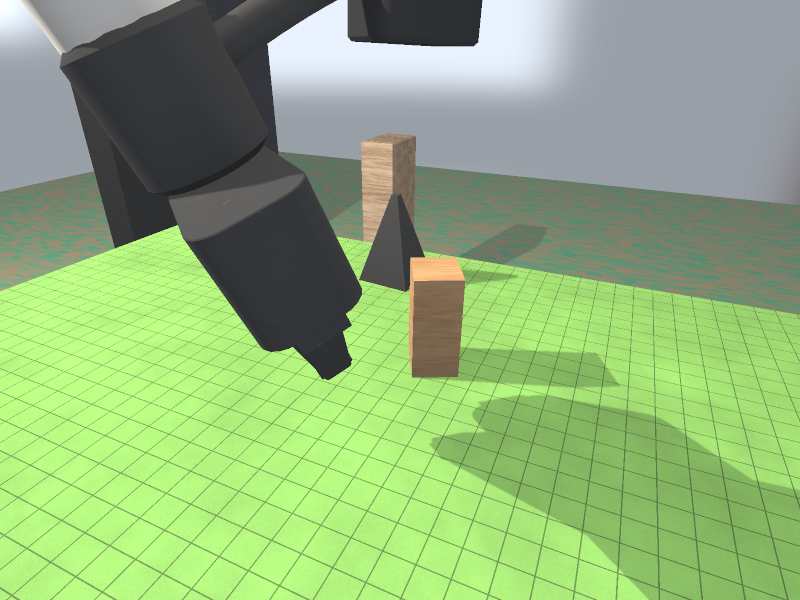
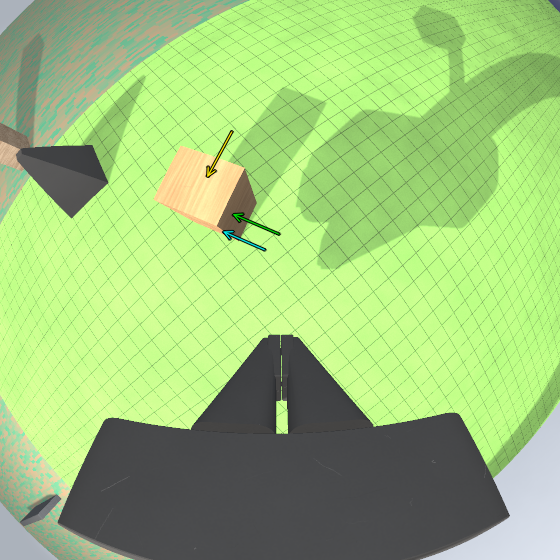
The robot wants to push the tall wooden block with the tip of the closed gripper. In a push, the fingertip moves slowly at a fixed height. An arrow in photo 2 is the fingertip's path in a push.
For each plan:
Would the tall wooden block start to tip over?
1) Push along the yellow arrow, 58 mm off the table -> Yes
